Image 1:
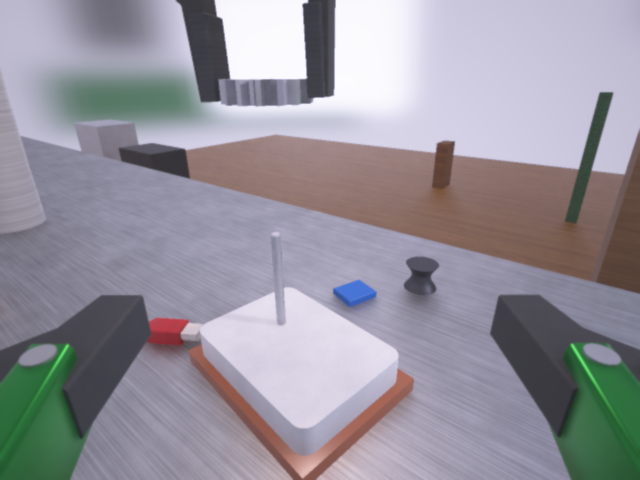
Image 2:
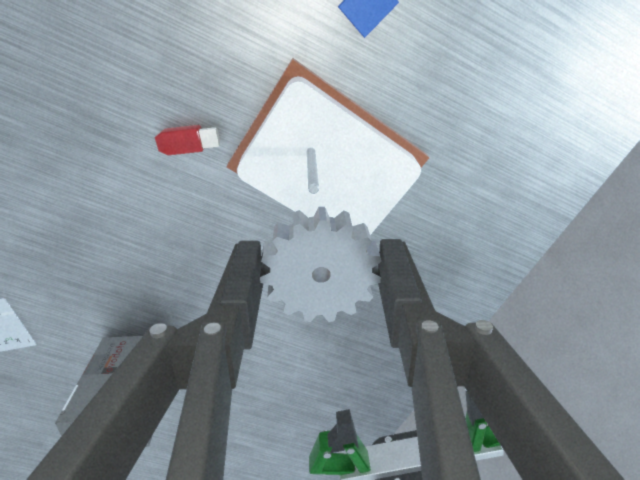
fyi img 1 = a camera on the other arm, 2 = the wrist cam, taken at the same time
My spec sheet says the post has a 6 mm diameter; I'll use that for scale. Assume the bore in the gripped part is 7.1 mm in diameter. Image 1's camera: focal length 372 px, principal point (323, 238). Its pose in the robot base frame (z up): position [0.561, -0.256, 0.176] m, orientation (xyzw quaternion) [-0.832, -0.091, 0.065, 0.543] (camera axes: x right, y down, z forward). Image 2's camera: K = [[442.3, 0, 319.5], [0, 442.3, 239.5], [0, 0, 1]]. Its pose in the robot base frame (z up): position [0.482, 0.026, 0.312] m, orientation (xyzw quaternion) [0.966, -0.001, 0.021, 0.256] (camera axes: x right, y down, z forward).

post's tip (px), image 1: (275, 233)
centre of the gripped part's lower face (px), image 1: (268, 103)
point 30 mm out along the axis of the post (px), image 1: (272, 183)
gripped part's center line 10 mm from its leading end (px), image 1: (266, 81)
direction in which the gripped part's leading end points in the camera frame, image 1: [0.01, 0.92, 0.40]
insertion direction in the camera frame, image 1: [0.01, 0.92, 0.40]
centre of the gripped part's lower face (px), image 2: (320, 258)
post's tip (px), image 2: (313, 189)
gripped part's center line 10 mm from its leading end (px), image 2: (321, 272)
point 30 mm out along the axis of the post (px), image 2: (315, 213)
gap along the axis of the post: 71.7 mm
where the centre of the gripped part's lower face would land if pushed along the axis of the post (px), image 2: (314, 188)
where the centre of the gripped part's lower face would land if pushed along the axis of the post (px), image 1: (276, 233)
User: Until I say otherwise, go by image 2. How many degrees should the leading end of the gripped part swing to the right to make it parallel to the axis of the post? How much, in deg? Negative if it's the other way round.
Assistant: 0
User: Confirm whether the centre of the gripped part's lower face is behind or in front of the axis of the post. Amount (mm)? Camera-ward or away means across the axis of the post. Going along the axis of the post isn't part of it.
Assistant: in front, 0.7 mm
